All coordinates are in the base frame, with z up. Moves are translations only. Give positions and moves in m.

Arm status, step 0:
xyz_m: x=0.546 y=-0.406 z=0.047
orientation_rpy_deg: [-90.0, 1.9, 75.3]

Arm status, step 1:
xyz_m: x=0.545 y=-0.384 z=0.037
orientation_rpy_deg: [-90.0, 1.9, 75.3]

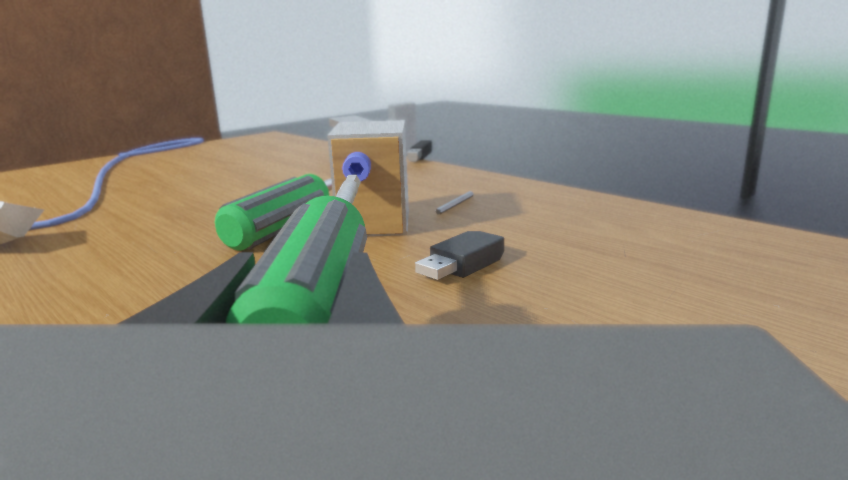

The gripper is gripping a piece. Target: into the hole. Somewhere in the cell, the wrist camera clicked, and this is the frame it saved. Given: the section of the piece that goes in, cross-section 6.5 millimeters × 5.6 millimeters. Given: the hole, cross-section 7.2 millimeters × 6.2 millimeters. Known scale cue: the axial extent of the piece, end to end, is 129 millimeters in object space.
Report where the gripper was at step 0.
x=0.546 y=-0.406 z=0.047
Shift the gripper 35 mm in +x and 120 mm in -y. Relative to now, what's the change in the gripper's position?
x=0.035 y=-0.120 z=0.000
